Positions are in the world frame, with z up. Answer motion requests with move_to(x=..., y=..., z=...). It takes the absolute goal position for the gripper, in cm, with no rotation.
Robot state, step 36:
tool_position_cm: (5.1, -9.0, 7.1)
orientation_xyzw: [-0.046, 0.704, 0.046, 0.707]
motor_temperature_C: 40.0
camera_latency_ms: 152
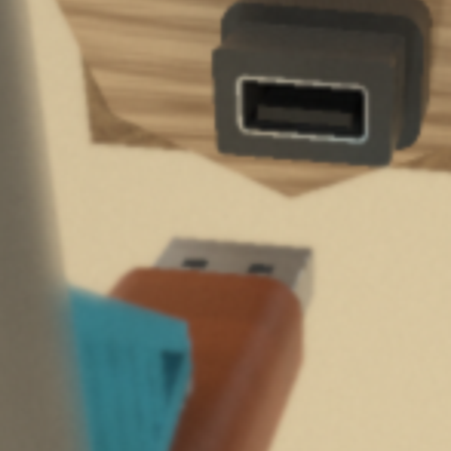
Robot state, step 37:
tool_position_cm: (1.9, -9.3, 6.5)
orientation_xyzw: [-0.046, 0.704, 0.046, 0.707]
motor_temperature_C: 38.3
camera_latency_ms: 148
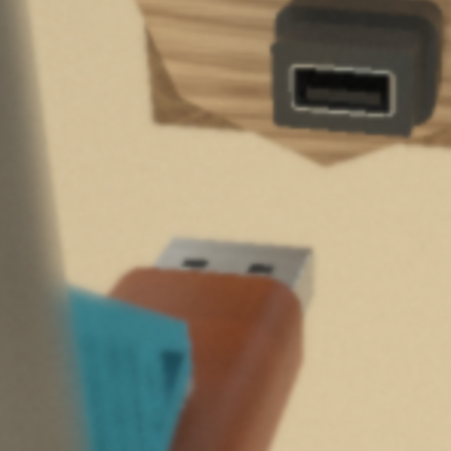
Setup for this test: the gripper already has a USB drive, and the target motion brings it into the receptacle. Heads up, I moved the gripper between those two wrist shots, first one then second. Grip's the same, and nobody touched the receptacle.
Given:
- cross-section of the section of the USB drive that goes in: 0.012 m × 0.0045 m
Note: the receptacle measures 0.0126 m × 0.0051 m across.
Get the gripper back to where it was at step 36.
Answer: move_to(x=5.1, y=-9.0, z=7.1)

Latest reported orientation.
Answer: [-0.046, 0.704, 0.046, 0.707]
